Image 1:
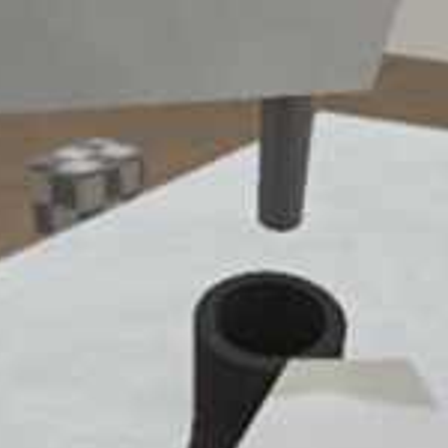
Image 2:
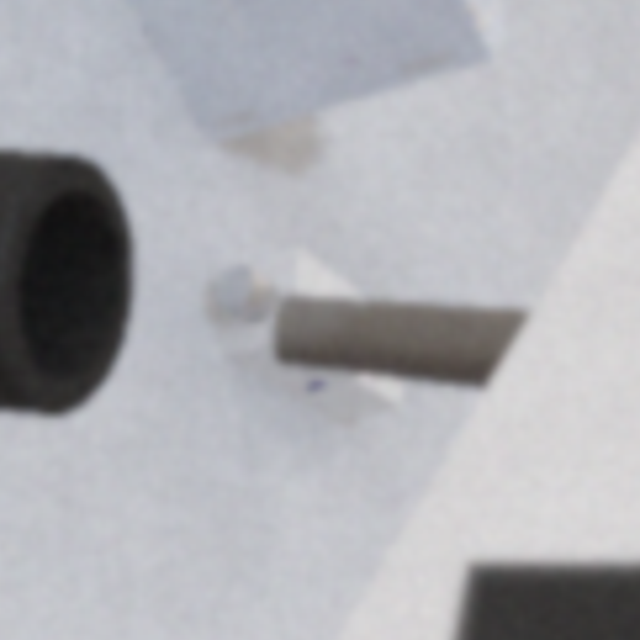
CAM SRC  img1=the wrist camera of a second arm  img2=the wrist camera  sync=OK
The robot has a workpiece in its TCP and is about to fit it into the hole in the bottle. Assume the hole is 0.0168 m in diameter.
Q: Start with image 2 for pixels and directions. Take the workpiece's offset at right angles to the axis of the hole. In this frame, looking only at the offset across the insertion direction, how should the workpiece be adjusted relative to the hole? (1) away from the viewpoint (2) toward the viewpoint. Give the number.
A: 2
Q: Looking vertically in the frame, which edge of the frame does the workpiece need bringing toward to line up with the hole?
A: The top edge
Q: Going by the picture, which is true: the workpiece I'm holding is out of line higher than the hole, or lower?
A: lower
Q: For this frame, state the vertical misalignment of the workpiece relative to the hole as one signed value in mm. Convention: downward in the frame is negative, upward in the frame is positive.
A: -2.0 mm
